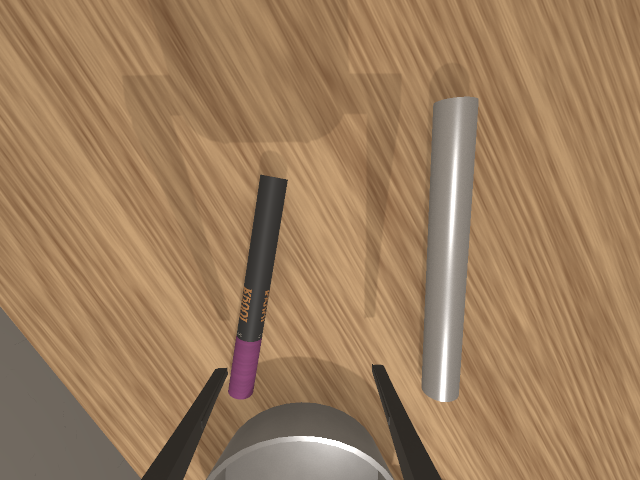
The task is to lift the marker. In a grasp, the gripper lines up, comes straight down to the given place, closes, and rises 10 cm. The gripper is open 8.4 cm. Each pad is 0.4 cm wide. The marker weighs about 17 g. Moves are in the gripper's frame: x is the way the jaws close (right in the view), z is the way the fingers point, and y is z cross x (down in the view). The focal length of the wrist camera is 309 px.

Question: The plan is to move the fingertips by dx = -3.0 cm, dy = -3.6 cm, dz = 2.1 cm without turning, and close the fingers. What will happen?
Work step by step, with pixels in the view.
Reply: Open fingertips: (184, 299) and (318, 297)
Their height above the table: 0.6 cm
Way in: clear.
The fingers overlap it by 1.1 cm from their tips.
Width at the pads: 1.6 cm
Once gripped, the pads press on it about 10° from head-on.
Weight: about 17 g
Center of mass: (256, 291), 0.6 cm horizontally from the middle of where it's gripped
The pads can hold that.
Answer: It's held firmly, and lifts cleanly.

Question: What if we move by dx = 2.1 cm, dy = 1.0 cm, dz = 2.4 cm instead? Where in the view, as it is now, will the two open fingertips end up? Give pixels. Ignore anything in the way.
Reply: (270, 362) and (396, 359)

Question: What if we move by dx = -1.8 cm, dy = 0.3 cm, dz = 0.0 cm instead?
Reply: (196, 376) and (341, 372)
